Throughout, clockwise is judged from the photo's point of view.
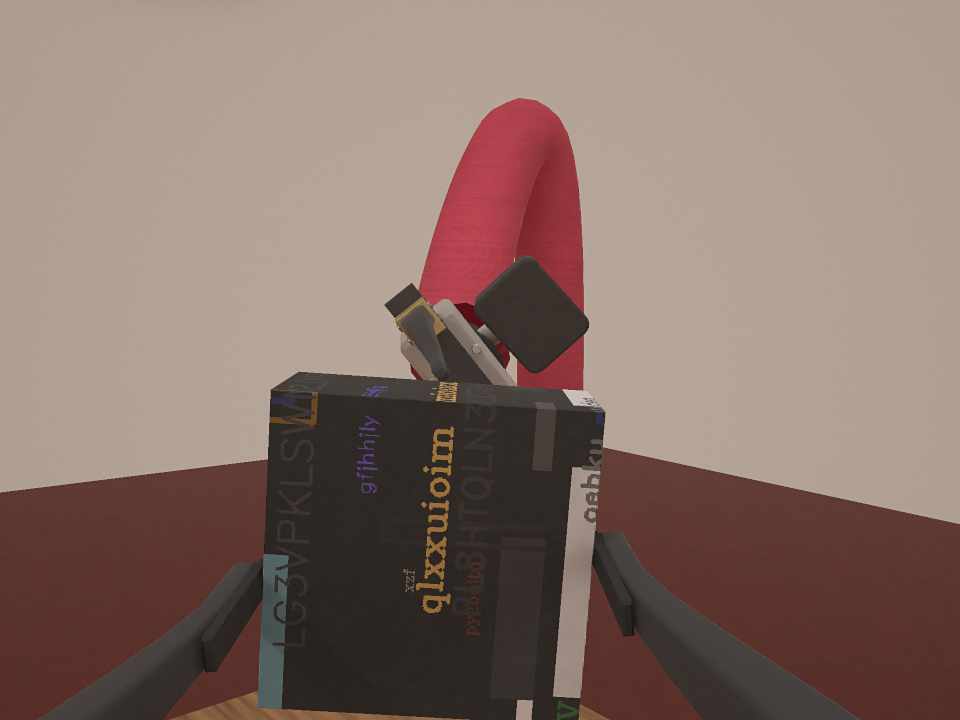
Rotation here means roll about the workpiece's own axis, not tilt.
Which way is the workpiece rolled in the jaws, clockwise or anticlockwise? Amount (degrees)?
clockwise, 9°

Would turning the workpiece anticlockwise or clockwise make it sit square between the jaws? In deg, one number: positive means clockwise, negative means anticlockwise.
-9
